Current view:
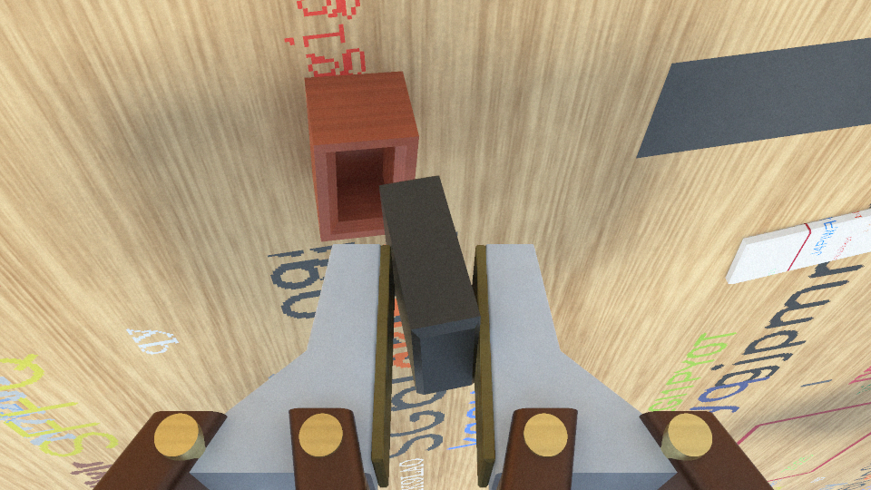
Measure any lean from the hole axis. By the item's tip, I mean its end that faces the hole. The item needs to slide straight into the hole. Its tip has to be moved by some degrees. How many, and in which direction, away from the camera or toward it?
3 degrees, toward the camera.
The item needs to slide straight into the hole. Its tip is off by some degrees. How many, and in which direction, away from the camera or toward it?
3 degrees, away from the camera.
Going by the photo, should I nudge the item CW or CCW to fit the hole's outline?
Nudge it 5° CW.
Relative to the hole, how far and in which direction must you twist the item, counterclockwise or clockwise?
Twist it 5° clockwise.
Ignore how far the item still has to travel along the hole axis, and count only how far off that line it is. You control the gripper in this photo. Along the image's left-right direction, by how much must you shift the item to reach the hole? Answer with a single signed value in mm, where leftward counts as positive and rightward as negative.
+5.8 mm
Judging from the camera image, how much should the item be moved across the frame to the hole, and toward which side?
5.8 mm toward the left
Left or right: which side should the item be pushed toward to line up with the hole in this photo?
left
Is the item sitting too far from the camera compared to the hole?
No
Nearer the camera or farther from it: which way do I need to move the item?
Farther from it.
